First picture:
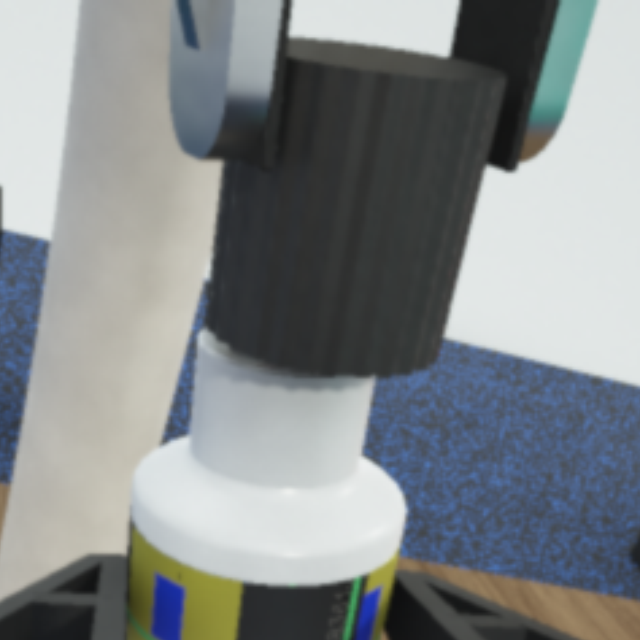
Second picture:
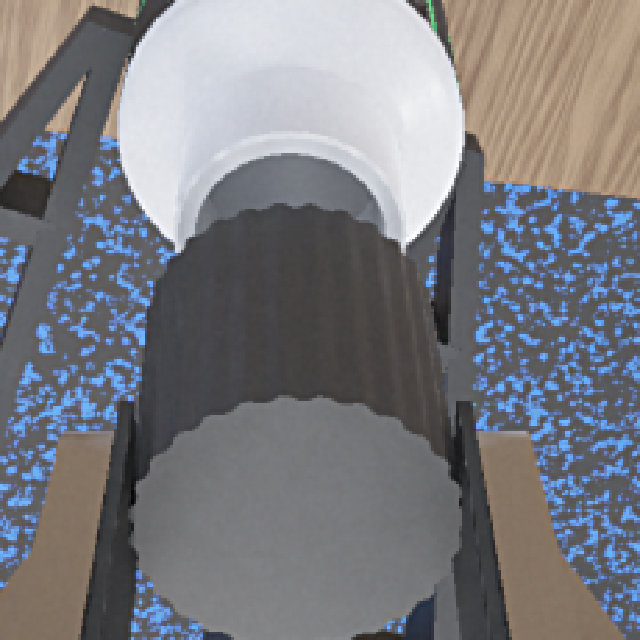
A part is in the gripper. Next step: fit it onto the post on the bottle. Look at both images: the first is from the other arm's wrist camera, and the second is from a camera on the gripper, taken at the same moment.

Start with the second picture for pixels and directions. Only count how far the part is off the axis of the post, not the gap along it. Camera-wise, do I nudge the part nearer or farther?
nearer

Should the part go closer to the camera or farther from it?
Closer
